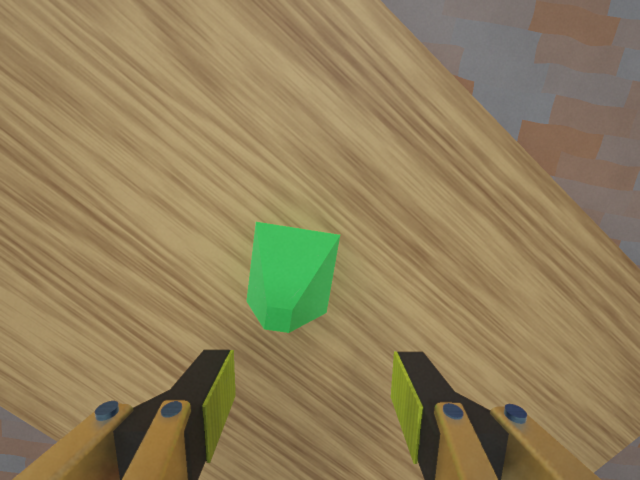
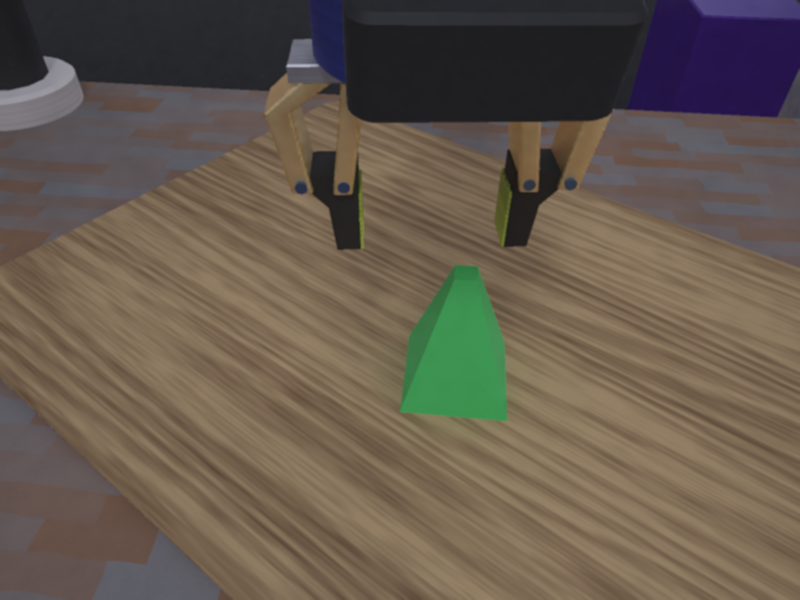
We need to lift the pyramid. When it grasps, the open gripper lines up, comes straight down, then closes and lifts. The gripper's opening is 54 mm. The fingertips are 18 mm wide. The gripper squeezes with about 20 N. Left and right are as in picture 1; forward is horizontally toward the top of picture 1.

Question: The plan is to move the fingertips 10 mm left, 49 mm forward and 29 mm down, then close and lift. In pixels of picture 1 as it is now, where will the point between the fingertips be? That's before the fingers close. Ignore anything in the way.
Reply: [288, 221]

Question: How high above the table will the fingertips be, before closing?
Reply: 39 mm

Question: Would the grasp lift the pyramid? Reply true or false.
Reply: false
